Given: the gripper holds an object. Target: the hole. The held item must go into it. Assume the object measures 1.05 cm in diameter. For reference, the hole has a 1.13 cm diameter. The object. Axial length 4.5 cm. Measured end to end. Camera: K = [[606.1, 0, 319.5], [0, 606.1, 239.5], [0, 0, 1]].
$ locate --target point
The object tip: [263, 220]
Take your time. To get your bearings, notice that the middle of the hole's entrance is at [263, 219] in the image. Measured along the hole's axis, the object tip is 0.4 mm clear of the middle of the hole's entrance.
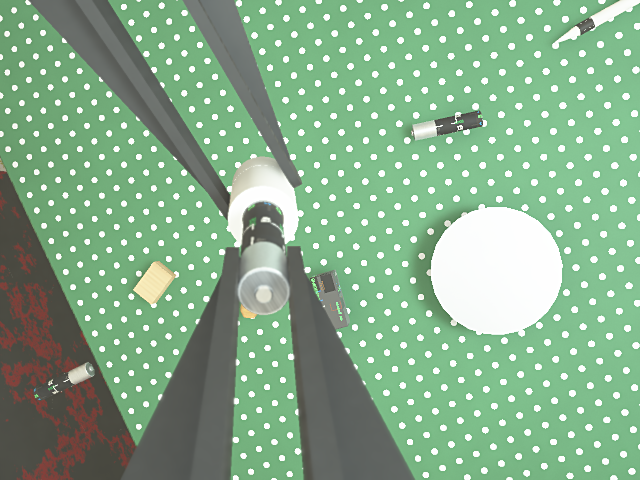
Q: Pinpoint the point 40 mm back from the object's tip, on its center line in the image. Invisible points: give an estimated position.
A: [263, 284]
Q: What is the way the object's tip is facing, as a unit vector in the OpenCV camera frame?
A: [-0.09, -0.36, 0.93]
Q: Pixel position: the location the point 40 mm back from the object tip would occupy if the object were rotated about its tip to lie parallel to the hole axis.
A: [264, 292]
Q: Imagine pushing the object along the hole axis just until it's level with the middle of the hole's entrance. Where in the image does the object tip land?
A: [263, 219]
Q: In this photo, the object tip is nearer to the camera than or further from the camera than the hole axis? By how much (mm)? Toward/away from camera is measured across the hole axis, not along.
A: nearer, 0.1 mm
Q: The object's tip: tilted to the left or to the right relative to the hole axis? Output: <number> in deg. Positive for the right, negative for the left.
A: 0
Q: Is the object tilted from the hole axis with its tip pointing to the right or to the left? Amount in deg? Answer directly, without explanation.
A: 0°
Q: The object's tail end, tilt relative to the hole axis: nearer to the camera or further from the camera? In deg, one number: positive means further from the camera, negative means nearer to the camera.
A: -3
